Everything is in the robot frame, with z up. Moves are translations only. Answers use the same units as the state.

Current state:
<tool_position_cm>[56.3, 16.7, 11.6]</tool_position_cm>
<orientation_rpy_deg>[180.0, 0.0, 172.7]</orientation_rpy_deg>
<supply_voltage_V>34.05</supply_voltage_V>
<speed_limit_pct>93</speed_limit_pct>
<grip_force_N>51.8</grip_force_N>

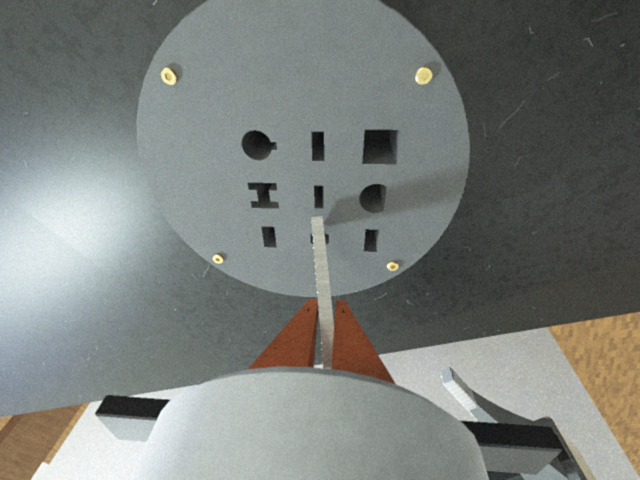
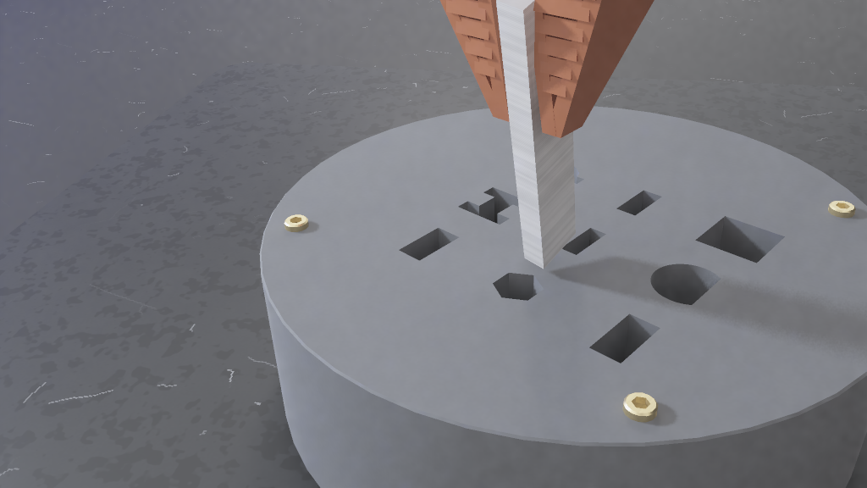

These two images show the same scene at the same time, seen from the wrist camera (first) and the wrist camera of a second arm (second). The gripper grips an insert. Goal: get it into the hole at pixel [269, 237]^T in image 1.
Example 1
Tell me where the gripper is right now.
[56.3, 16.7, 11.6]

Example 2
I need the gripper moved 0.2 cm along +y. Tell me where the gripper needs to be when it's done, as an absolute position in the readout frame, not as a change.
[56.3, 16.9, 11.6]
